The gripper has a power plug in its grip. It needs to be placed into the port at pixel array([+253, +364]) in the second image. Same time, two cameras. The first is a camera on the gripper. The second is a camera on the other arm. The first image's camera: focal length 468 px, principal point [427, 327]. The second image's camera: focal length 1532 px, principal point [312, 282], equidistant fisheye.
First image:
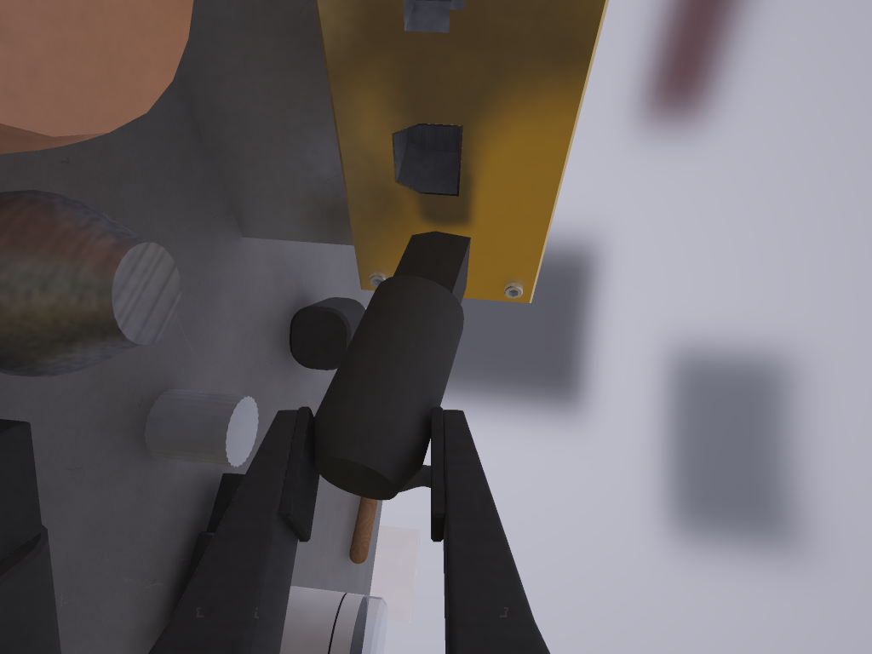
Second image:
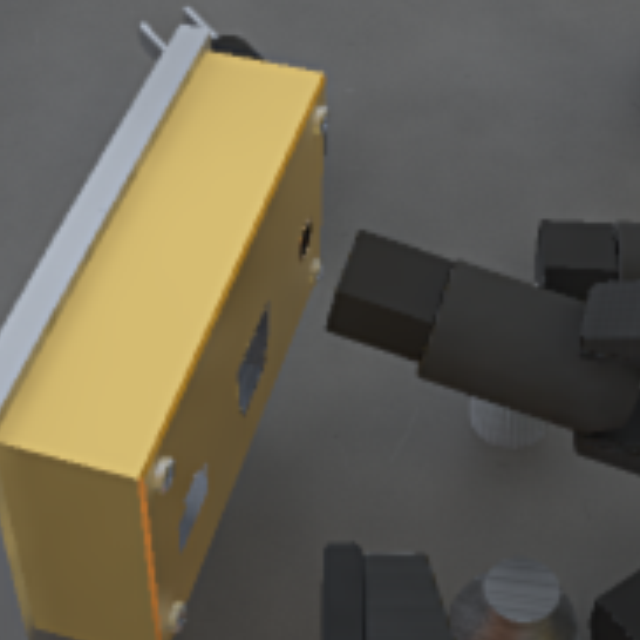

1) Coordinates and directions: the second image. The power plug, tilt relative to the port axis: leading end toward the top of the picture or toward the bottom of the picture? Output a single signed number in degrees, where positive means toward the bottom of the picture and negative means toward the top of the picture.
-6
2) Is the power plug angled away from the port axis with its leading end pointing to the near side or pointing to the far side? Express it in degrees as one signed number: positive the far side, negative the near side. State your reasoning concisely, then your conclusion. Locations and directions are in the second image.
If it were straight, the power plug would be seen about 81° from end-on
It's seen about 88° from end-on
Its back end leans 88 - 81 = 7° to the far side, so its leading end points to the near side
Answer: -7
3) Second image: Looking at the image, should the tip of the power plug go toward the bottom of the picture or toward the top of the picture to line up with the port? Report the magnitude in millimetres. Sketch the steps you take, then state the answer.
Leading end at [340, 284], port at [253, 364]
Gap along the axis ≈ 9.4 mm
Pushed straight in, it lands at [285, 272]
Its miss has a component of 96.8 px toward the top of the picture
Scale that way ≈ 6.2 px/mm
Offset = 96.8 / 6.2 = 15.6 mm
Answer: 15.6 mm down
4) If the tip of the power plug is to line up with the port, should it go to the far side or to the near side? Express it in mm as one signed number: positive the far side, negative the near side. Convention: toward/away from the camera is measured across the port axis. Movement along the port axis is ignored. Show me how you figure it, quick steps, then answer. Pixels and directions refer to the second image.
The second image: leading end at [340, 284], port at [253, 364]
The first image: leading end at [440, 257], port at [427, 161]
Let g be the gap along the axis, d the offset away from the second image's camera, and s the offset downward in the second image
s ≈ -15.6 mm
In the second image it looks 10.9 mm out along the axis: 0.98 g + 0.2 d + 0.01 s = 10.9
In the first image it looks 7.1 mm across the axis (right is positive): -0.61 d - 0.79 s = 7.1
Solving: g = 9.5 mm, d = 8.6 mm
Answer: -8.6
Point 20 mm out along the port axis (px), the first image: [414, 223]
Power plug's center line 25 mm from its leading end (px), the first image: [406, 346]
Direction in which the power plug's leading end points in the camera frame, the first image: [0.27, -0.75, 0.60]
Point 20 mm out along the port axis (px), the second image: [374, 392]
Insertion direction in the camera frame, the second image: [-0.96, -0.21, 0.18]
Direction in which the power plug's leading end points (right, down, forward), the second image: [-0.94, -0.32, 0.06]
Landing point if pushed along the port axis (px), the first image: [444, 229]
